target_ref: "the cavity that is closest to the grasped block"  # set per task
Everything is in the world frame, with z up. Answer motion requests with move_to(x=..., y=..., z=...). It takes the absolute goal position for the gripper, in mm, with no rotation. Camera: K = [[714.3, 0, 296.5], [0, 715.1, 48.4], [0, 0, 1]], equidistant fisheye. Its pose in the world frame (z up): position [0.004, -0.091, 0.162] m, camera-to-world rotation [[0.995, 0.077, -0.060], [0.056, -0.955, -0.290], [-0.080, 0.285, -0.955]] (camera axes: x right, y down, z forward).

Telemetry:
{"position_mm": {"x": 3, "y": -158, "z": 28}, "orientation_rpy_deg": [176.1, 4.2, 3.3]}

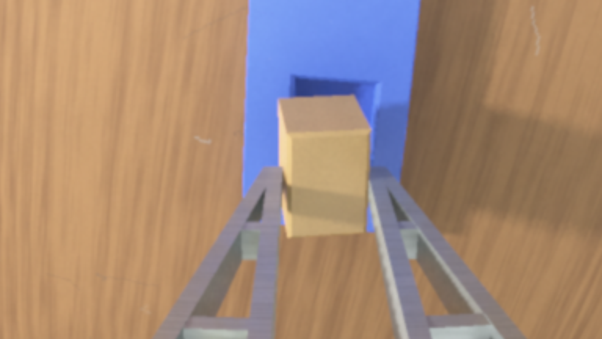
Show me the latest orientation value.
[176.1, 4.2, 3.3]
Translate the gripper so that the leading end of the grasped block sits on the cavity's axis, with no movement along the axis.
move_to(x=6, y=-158, z=28)
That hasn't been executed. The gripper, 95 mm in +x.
move_to(x=98, y=-158, z=28)
